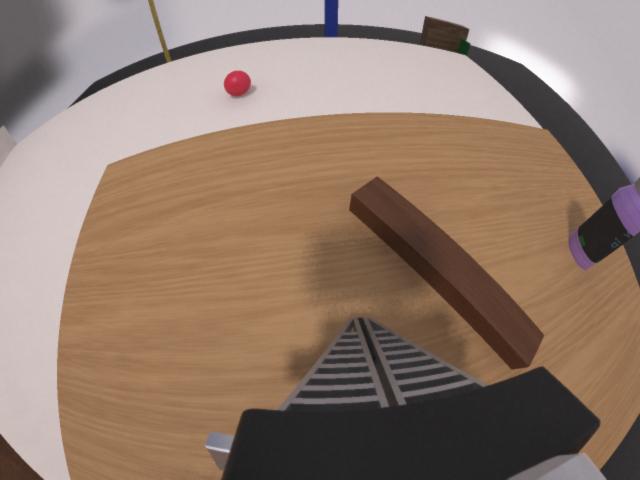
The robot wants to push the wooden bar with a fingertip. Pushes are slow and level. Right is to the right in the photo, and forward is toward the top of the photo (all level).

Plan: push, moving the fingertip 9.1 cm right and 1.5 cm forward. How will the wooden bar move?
It slides, and turns counterclockwise by about 20° (seen from above).

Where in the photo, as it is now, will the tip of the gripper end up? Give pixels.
[494, 285]

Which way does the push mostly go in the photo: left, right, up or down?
right

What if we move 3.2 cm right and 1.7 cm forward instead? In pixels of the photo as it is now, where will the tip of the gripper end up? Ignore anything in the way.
[413, 288]

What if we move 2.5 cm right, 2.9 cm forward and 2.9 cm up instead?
[415, 245]

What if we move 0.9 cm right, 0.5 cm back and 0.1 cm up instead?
[377, 330]

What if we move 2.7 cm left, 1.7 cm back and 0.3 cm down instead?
[307, 354]
